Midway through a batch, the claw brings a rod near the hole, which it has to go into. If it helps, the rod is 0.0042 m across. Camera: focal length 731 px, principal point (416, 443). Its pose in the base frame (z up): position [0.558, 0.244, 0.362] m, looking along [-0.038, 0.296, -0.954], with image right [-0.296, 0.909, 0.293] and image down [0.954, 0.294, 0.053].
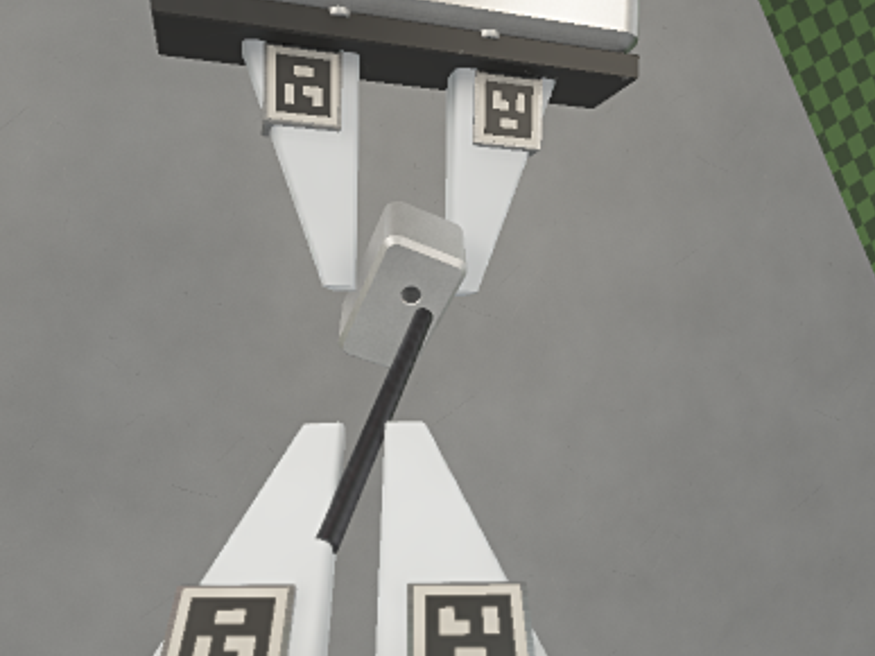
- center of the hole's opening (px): (411, 295)
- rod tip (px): (423, 316)
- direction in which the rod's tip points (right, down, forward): [0.25, -0.69, 0.68]
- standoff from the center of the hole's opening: 11 mm
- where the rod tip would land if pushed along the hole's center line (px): (423, 288)
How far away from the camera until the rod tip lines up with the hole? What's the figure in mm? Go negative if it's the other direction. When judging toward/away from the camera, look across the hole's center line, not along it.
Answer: 2
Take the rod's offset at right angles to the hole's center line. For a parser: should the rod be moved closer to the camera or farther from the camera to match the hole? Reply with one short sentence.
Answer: It should be moved farther from the camera.
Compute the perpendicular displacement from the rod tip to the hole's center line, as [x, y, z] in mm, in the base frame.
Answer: [2.0, -1.7, -2.0]
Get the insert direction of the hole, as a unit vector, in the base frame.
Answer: [-0.70, 0.00, -0.71]
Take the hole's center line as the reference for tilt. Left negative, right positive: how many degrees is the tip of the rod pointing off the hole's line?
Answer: 14°
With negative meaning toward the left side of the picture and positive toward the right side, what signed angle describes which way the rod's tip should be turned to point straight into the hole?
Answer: -14°
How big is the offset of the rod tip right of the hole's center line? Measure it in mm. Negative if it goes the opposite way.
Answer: 3
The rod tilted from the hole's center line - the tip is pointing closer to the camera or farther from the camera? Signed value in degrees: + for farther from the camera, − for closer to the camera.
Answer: 0
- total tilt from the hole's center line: 14°
